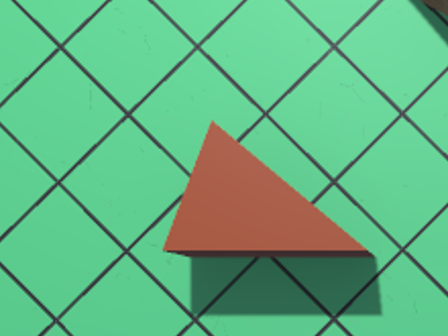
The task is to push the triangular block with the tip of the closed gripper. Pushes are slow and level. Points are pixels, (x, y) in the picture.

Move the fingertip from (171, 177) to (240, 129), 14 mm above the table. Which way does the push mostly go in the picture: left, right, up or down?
right

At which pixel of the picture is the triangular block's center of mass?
(258, 213)

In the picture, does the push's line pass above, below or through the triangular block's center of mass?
Above it

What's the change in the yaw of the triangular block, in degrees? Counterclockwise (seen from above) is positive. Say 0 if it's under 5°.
-25
